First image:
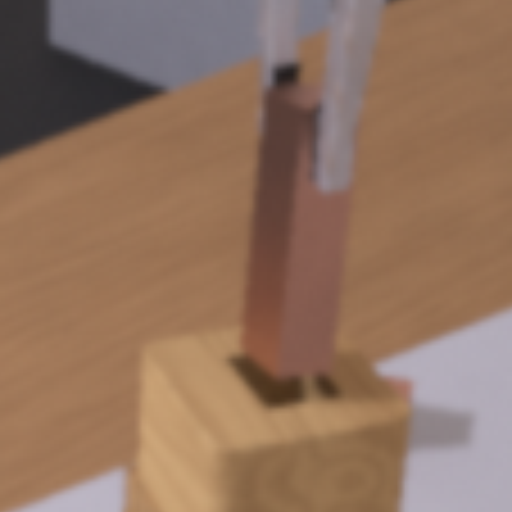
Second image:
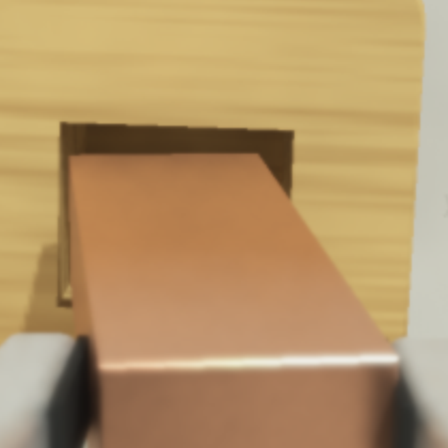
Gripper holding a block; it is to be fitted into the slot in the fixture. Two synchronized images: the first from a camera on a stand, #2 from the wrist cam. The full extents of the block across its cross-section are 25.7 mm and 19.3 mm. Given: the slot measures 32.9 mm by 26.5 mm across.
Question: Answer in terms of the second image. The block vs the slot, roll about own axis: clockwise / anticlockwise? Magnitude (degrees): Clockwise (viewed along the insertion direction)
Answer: 2° anticlockwise
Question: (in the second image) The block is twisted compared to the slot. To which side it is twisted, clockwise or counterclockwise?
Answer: Counterclockwise
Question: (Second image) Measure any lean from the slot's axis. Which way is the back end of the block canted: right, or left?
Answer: It's canted right.
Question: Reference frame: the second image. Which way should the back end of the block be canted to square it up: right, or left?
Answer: It should be canted left.
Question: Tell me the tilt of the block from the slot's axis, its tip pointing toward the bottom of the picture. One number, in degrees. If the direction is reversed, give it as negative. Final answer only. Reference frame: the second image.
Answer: -6
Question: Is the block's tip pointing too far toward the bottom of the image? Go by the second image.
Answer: No
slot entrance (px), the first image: (283, 376)
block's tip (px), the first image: (285, 361)
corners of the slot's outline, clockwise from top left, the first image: (224, 357), (299, 344), (345, 395), (267, 409)
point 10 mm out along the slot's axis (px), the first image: (285, 349)
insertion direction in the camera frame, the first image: [0.00, 0.88, 0.47]
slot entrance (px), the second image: (174, 219)
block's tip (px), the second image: (163, 222)
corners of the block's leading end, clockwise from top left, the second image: (68, 155), (257, 152), (254, 288), (70, 292)
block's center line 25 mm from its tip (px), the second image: (180, 272)
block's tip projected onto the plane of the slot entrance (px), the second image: (165, 216)
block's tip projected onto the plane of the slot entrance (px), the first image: (284, 378)
